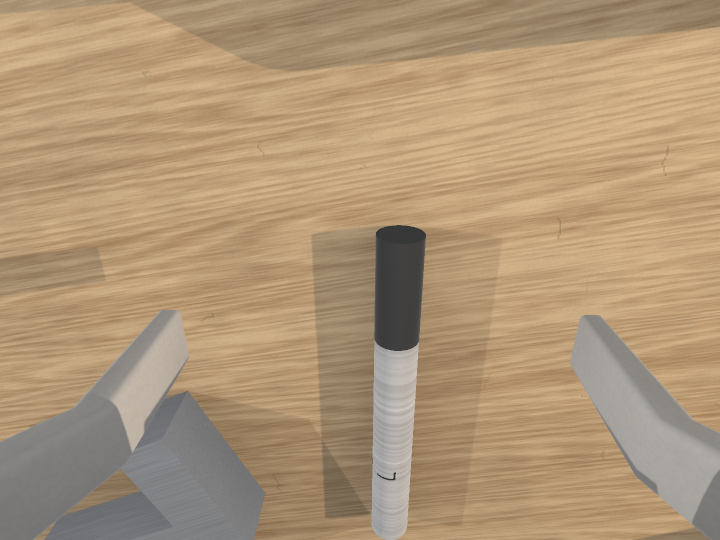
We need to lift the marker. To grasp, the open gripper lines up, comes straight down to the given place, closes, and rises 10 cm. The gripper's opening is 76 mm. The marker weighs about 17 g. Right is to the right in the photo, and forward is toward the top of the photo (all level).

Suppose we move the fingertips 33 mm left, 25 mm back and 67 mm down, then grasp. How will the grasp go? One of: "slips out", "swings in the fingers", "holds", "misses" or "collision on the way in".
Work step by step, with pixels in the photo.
Open fingertips: (171, 285) and (390, 287)
Their height above the table: 8 mm
Way in: a finger hits the marker at (400, 283).
Answer: collision on the way in
